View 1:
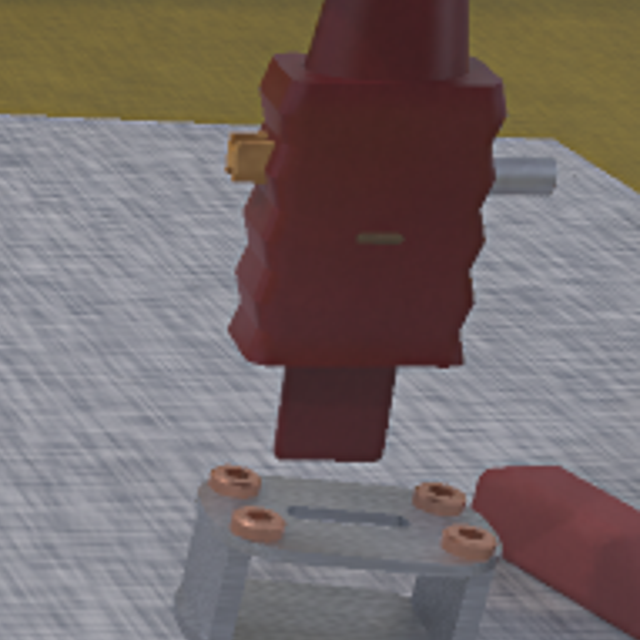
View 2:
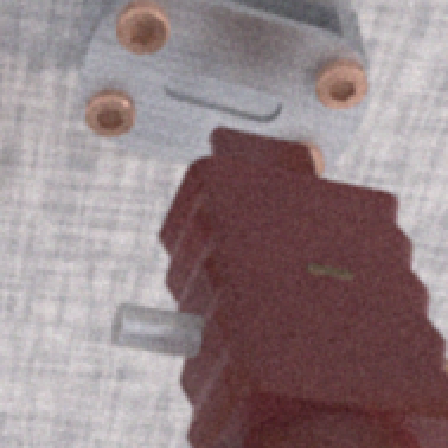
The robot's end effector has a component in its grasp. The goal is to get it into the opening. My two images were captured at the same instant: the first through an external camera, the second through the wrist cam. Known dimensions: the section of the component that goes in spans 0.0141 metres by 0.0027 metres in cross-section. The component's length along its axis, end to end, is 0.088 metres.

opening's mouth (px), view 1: [348, 517]
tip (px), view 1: [327, 457]
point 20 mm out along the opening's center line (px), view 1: [384, 371]
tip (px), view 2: [259, 142]
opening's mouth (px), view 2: [223, 97]
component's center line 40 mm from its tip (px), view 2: [315, 377]
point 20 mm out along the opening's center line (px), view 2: [232, 193]
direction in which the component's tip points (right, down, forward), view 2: [-0.09, -0.73, 0.67]
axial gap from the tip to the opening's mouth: 7.9 mm
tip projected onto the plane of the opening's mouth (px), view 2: [255, 106]
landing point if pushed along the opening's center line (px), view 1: [313, 513]
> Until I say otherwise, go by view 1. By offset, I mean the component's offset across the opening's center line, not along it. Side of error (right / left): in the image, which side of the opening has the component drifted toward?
Left
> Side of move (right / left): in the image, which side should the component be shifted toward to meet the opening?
Right
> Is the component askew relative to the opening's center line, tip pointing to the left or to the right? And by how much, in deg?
right, 5 degrees
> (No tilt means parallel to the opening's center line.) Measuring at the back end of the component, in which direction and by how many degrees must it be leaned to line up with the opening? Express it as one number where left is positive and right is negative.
-5°
